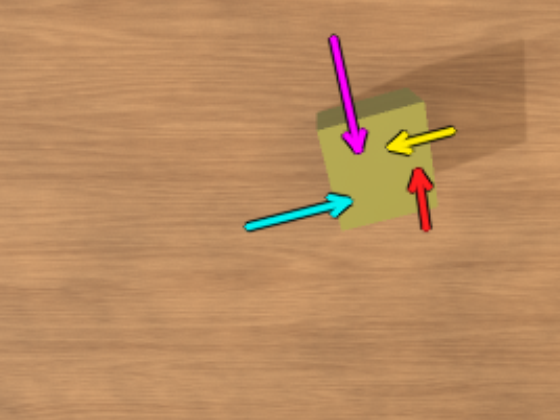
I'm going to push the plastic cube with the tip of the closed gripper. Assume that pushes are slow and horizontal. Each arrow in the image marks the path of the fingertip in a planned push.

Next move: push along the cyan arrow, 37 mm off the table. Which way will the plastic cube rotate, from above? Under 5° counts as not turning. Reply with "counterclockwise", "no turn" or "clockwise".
counterclockwise
